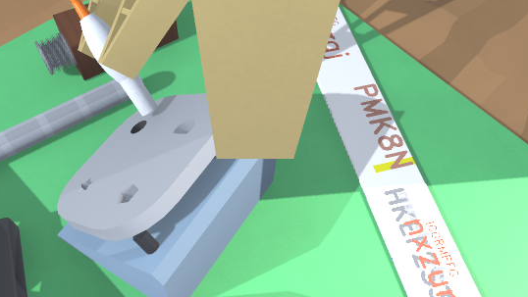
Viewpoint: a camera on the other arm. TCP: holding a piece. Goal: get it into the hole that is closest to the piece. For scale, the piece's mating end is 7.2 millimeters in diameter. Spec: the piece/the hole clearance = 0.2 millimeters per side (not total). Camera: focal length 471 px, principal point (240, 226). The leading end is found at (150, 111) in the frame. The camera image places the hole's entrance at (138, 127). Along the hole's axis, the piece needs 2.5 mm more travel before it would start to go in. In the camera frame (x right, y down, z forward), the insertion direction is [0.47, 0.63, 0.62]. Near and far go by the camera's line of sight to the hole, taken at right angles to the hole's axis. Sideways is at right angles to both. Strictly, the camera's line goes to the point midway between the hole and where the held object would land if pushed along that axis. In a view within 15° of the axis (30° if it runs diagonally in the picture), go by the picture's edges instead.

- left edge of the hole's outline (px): (130, 133)
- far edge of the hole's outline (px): (136, 124)
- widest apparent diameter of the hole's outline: 20 px
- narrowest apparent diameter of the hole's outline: 7 px
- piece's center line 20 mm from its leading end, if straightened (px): (117, 67)
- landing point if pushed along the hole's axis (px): (154, 116)
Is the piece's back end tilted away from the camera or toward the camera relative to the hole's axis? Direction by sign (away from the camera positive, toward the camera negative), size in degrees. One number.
16
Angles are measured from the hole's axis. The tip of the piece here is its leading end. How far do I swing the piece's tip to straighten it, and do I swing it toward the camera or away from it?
16°, away from the camera
